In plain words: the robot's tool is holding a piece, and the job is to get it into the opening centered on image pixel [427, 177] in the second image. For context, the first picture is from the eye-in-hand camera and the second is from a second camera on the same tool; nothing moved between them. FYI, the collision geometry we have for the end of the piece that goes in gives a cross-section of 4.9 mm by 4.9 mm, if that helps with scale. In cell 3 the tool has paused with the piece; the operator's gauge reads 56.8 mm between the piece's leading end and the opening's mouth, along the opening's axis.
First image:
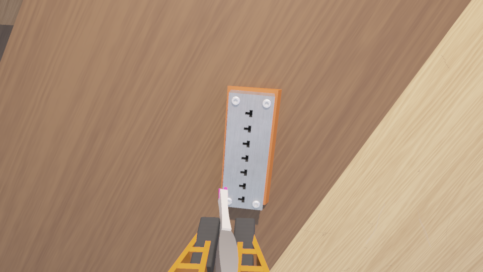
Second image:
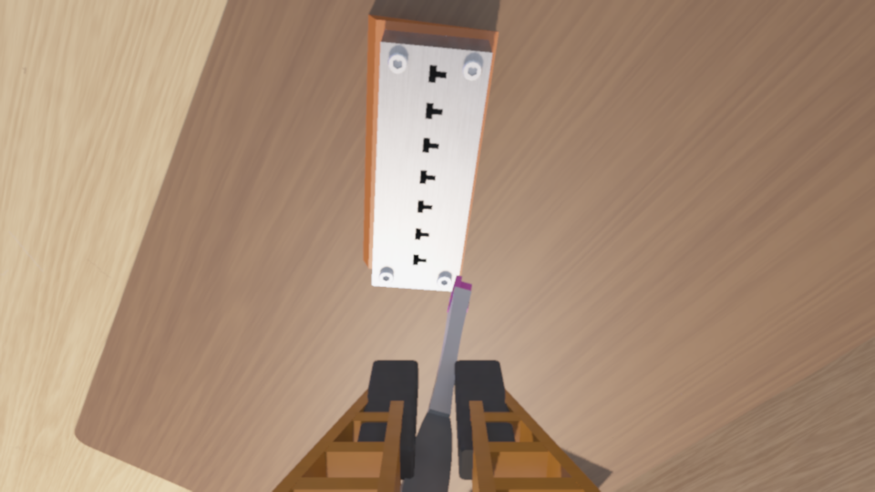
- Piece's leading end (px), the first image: [222, 190]
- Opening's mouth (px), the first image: [244, 158]
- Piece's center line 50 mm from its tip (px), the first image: [225, 241]
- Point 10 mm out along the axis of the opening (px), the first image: [244, 163]
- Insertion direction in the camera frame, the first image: [0.07, -0.30, 0.95]
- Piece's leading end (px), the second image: [462, 283]
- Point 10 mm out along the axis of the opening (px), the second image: [427, 191]
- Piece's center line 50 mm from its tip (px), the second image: [432, 442]
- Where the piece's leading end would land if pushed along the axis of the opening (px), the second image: [456, 180]
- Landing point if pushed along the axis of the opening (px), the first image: [232, 156]

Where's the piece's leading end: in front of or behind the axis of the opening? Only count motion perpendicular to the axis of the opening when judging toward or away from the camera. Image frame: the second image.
Behind

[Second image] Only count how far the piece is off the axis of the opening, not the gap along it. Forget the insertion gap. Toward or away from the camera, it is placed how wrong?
Too far away from the camera

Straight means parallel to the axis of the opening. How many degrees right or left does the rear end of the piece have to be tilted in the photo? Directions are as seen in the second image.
9° right.

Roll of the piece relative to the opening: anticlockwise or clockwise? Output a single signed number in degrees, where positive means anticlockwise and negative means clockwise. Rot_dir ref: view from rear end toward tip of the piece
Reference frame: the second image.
-7

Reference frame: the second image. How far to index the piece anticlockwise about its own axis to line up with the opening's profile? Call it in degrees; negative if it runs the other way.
7

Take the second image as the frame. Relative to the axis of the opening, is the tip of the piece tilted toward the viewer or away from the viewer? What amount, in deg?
Away, 1°

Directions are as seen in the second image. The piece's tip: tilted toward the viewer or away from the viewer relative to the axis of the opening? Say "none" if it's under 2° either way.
none
